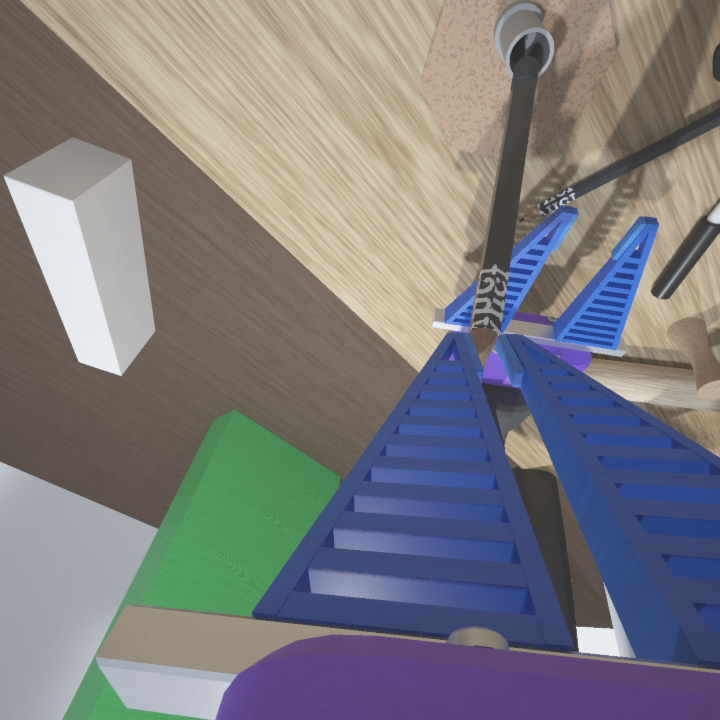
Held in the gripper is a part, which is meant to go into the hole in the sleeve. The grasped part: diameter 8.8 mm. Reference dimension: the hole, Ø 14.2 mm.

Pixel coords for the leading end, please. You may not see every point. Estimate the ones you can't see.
[526, 66]
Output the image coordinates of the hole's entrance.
[529, 55]
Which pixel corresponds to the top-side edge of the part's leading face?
[529, 57]
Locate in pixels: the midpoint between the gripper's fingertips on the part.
[483, 340]
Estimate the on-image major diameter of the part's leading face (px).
21 px
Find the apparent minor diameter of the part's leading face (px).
17 px
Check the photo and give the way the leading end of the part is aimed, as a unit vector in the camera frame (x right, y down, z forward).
[0.26, -0.91, 0.34]
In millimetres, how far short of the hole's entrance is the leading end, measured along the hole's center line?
Can't tell exactly from nearly end-on: roughly 0 to 12 mm. A side view would settle it.
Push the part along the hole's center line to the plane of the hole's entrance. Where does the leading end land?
[525, 64]
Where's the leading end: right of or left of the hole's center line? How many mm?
Left, 0.6 mm
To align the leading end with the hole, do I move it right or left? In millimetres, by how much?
Right, 0.6 mm
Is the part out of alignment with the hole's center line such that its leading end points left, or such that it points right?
Right
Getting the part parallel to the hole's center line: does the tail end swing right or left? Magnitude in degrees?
Right, 5°
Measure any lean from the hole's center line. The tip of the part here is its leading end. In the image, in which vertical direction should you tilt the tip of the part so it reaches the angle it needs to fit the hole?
Down
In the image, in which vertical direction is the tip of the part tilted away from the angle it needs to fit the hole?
Up
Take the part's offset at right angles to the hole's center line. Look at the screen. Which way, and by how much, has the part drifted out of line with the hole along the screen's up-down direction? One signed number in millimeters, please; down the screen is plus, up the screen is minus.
+2.6 mm
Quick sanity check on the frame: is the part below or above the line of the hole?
Below
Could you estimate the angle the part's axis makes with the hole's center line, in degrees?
22°
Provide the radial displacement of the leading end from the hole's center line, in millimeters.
2.7 mm
